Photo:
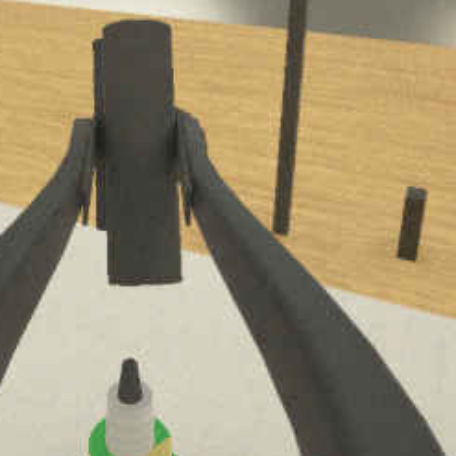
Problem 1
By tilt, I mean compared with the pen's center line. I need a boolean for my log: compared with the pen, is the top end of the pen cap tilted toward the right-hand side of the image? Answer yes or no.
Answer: no

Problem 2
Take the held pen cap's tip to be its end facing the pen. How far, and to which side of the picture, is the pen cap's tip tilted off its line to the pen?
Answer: 2° to the right

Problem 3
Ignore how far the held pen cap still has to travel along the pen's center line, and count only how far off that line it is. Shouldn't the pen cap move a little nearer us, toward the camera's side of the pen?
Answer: No

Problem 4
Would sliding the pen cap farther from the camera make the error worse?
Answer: No

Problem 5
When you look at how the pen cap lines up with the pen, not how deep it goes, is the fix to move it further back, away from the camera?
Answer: Yes

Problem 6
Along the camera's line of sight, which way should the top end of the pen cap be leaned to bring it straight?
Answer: Toward the camera

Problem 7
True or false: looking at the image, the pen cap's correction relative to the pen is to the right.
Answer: False

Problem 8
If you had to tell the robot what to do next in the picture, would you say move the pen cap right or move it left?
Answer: I'd say move it left.

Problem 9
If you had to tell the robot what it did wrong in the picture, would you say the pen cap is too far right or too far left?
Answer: I'd say it's too far right.
